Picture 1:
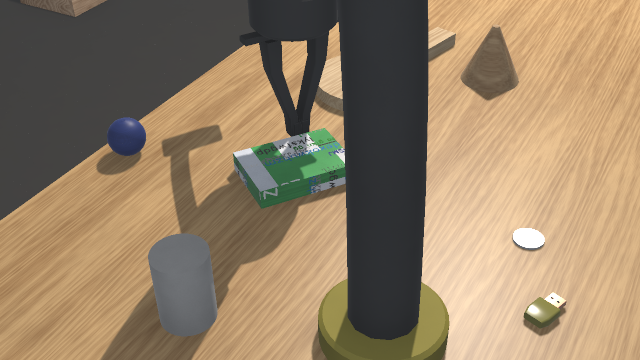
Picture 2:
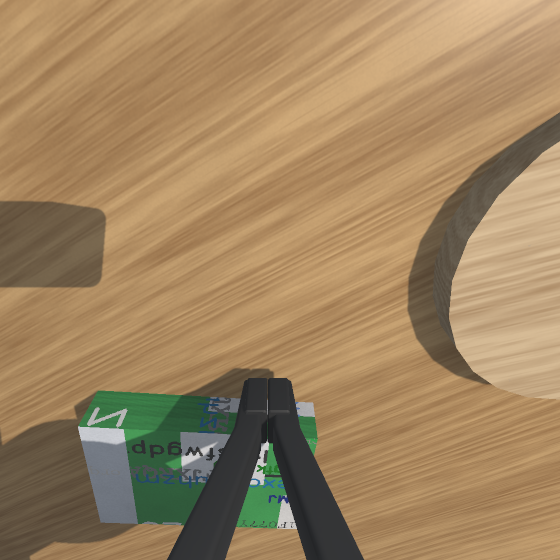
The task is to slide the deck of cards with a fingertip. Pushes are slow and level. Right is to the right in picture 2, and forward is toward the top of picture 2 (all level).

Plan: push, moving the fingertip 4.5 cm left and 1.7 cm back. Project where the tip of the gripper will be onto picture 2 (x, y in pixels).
(158, 425)

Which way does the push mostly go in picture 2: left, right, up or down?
left

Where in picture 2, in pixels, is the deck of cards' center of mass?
(204, 464)

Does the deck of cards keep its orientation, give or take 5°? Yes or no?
No
